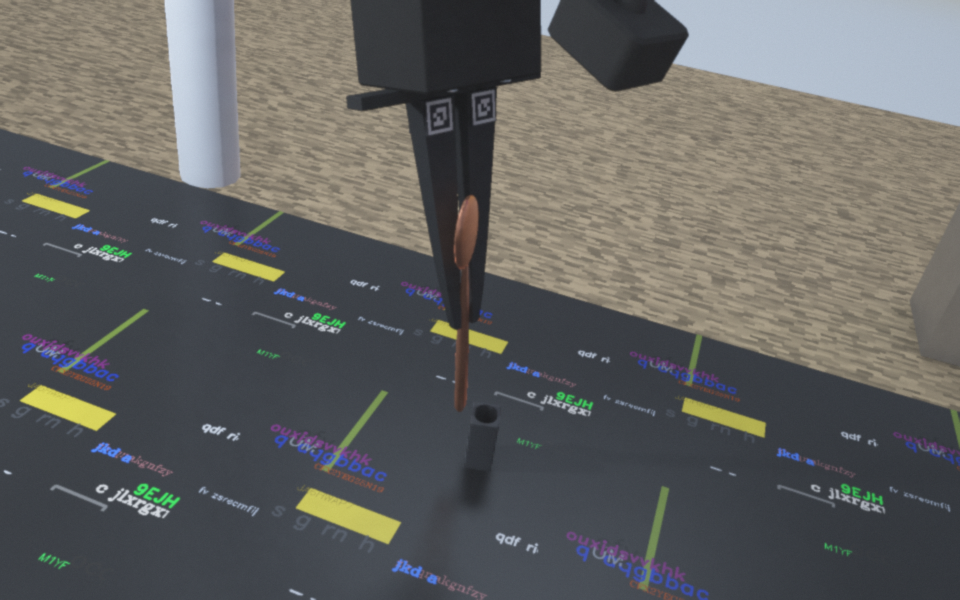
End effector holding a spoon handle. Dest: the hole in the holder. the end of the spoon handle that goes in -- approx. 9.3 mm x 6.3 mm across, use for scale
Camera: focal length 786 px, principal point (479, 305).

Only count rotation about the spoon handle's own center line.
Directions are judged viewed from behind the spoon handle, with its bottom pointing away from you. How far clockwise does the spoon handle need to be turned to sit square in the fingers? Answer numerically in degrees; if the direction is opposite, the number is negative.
26
